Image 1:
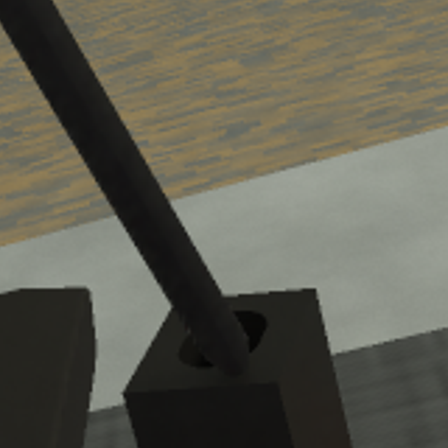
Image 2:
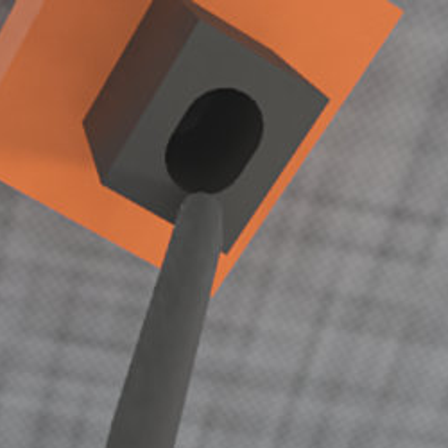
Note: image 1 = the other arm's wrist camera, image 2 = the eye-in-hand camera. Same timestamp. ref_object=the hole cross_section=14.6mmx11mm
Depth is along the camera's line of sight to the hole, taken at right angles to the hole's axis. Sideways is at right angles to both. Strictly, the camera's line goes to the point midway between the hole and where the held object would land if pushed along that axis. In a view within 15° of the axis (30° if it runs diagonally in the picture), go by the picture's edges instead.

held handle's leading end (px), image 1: [234, 362]
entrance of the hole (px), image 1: [223, 338]
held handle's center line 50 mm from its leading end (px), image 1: [41, 38]
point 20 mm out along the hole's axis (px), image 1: [187, 199]
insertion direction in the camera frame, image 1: [0.21, 0.92, 0.32]
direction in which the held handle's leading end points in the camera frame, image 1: [0.40, 0.78, 0.48]
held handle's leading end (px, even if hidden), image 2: [204, 213]
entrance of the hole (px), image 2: [214, 142]
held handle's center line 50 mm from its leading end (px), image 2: [150, 407]
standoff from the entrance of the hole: 1 mm
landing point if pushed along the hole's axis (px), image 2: [203, 211]
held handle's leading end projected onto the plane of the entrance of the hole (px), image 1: [236, 370]
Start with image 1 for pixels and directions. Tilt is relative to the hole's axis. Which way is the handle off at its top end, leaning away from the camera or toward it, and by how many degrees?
Toward the camera, 10°
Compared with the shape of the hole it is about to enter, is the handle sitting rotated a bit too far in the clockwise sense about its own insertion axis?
No
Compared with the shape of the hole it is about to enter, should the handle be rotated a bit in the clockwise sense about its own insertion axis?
Yes
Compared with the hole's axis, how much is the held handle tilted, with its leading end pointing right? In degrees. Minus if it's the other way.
13
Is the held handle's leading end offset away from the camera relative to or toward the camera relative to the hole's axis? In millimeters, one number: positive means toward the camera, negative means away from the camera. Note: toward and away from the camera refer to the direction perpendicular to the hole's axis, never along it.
9
